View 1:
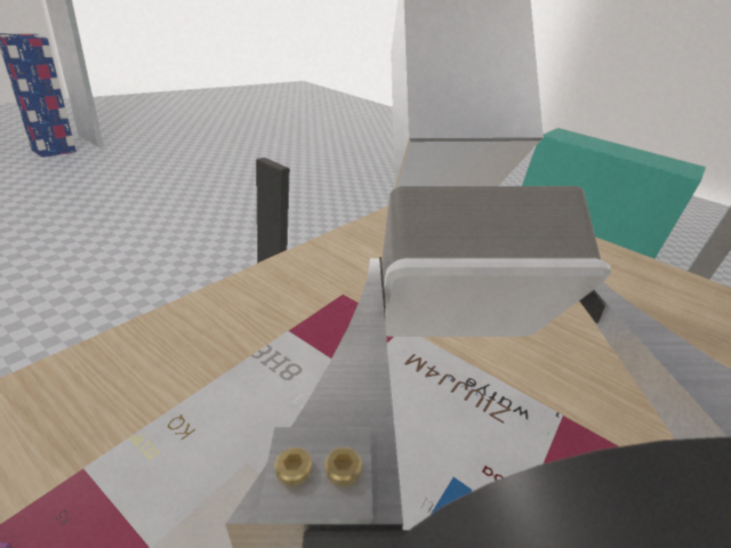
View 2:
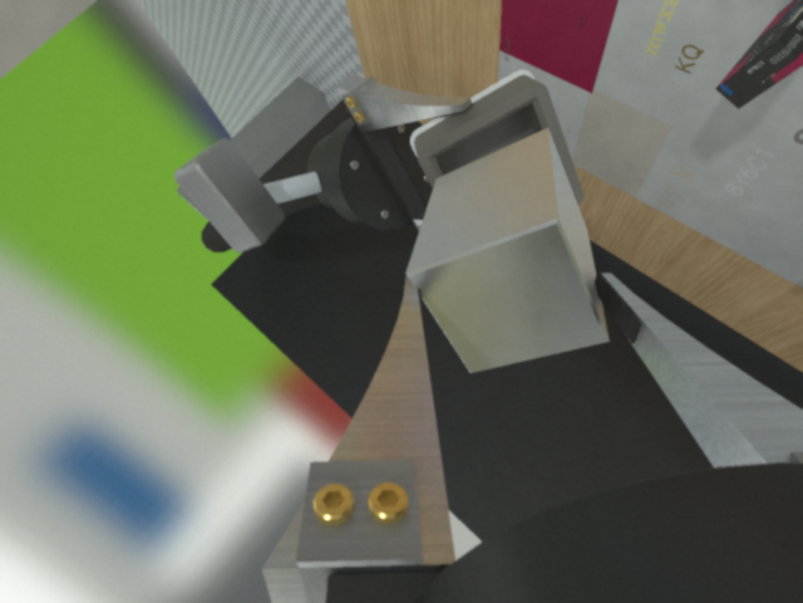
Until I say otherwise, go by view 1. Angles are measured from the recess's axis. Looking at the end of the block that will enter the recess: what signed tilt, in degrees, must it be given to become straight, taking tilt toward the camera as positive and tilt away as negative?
15°

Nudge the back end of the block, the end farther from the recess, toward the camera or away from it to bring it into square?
Away from it

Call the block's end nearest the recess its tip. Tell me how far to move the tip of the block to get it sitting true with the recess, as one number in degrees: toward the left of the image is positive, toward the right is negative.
-3°

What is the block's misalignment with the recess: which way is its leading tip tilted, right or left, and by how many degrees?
Left, 3 degrees

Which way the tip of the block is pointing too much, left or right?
It points too much to the left.

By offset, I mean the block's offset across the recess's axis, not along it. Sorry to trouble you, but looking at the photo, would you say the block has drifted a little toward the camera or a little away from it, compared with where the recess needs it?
toward
